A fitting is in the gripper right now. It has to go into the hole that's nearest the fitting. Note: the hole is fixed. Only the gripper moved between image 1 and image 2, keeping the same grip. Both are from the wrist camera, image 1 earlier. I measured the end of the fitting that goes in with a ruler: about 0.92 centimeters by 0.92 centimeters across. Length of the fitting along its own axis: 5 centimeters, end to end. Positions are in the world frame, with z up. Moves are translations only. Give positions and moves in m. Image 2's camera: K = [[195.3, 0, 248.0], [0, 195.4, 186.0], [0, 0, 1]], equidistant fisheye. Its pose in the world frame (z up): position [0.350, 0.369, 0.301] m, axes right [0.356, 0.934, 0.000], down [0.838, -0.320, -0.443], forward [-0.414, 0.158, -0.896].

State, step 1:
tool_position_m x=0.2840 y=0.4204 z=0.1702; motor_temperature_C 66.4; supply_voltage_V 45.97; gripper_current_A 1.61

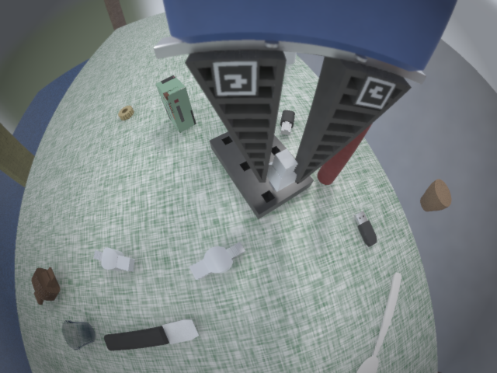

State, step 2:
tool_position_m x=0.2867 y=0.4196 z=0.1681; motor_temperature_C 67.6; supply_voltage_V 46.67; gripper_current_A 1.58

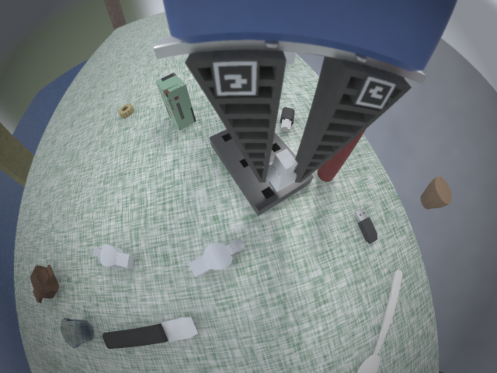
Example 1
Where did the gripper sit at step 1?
x=0.2840 y=0.4204 z=0.1702
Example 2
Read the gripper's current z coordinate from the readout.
0.1681
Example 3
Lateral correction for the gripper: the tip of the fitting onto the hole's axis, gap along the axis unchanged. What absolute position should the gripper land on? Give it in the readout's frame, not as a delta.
x=0.2881 y=0.4126 z=0.1681
